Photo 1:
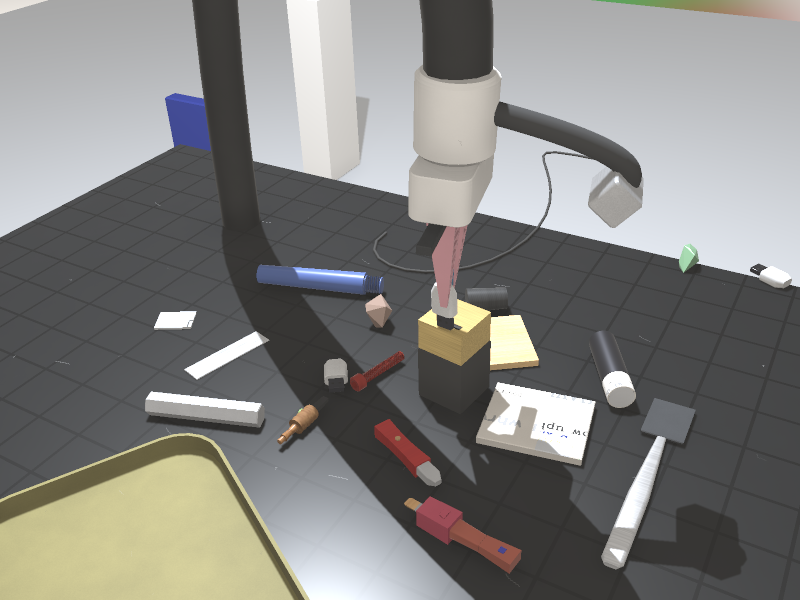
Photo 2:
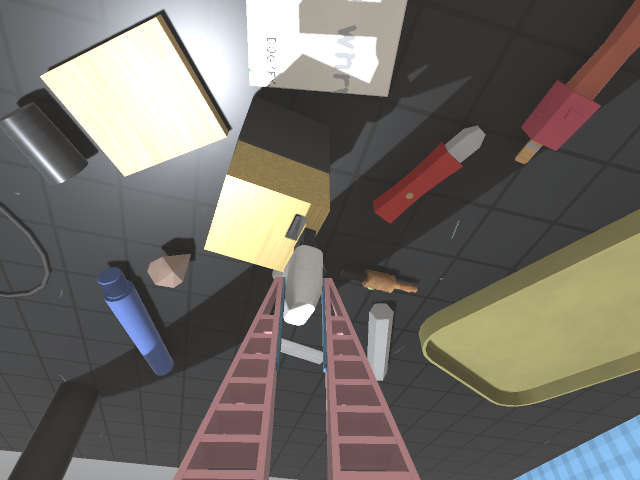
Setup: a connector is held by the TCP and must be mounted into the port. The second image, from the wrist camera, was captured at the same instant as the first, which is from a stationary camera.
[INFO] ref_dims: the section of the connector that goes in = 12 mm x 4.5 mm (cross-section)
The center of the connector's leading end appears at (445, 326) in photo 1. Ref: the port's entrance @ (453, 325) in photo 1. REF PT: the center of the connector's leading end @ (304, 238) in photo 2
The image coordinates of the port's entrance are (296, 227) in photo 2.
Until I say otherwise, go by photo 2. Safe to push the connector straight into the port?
Not yet. Swing the connector's back end 3° toward the viewer, pivoting on its tip. Move the connector 4 mm to the left and 5 mm toward the viewer. Then guide it straight in.
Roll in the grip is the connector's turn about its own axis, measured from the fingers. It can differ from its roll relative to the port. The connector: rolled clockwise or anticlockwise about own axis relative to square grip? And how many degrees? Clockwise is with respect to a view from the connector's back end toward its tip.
Clockwise, 21°
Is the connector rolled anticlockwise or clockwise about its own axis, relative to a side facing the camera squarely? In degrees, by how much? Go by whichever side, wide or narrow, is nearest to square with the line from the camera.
Clockwise, 19°
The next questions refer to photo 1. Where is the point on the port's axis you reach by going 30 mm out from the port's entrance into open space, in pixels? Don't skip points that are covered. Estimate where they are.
(453, 290)
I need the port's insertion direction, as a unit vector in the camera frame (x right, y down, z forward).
[0.03, 0.83, 0.55]
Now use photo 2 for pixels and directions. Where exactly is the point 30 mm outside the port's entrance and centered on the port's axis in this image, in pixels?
(291, 288)
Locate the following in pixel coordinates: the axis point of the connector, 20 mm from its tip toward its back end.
(301, 279)
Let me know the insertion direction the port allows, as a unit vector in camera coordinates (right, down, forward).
[0.01, -0.66, 0.75]
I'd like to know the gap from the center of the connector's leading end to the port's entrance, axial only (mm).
1 mm
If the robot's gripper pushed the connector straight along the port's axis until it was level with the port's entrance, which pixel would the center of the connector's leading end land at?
(304, 237)
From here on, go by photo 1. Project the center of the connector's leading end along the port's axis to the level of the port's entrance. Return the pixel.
(445, 327)
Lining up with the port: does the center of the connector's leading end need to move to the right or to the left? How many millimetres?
Right, 6 mm
